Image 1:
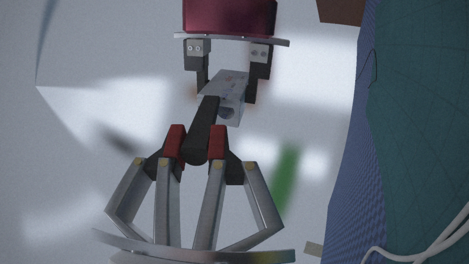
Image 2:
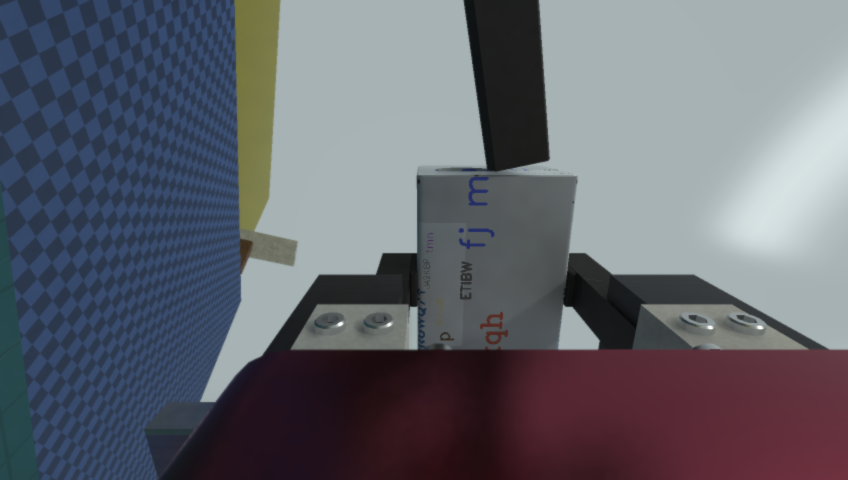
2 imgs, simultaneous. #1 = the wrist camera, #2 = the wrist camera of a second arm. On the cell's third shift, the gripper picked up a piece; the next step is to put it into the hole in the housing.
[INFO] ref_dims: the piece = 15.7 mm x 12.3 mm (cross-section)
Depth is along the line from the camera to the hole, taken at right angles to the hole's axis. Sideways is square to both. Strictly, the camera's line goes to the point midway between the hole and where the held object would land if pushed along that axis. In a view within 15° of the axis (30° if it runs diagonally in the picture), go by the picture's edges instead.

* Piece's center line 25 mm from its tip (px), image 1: [207, 111]
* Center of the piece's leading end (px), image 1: [211, 100]
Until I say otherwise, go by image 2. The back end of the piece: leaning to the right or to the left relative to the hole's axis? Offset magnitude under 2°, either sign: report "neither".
Left
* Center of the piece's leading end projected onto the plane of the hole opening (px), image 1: [212, 98]
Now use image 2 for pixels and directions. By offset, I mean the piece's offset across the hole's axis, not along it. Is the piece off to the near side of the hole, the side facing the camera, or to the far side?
near
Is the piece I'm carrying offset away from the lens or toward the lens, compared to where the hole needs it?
It's offset toward the lens.
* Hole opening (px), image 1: [225, 111]
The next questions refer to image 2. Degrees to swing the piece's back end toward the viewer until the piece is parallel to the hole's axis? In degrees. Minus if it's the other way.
-10
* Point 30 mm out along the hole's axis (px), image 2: [467, 56]
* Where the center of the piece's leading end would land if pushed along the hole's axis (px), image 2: [516, 174]
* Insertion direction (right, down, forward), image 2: [0.00, 0.96, 0.27]
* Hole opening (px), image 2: [463, 170]
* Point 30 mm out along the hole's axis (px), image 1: [215, 130]
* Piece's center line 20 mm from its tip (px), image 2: [508, 79]
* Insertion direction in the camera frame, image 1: [0.22, -0.59, 0.77]
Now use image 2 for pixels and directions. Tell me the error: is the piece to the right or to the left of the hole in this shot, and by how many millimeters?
To the right, 14 millimeters
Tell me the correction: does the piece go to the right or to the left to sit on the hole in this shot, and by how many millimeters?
To the left, 14 millimeters
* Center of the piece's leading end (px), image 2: [517, 162]
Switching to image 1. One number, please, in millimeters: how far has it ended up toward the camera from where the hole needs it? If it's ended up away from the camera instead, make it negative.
+5 mm
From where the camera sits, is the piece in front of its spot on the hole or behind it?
in front
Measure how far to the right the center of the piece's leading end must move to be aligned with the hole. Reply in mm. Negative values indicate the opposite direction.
16
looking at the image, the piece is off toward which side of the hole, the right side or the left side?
the left side
